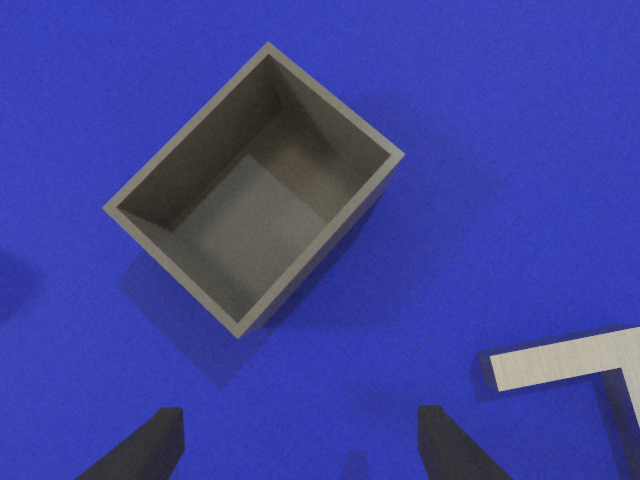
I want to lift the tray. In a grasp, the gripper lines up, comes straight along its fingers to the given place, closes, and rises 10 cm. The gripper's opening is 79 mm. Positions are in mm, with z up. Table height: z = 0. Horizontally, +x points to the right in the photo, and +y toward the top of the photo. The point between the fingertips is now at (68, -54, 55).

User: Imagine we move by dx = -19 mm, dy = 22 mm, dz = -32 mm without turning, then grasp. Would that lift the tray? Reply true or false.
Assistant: false

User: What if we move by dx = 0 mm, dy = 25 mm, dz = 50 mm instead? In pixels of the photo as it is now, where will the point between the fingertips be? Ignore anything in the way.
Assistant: (283, 388)

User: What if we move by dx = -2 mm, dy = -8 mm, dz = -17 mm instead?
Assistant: (298, 433)
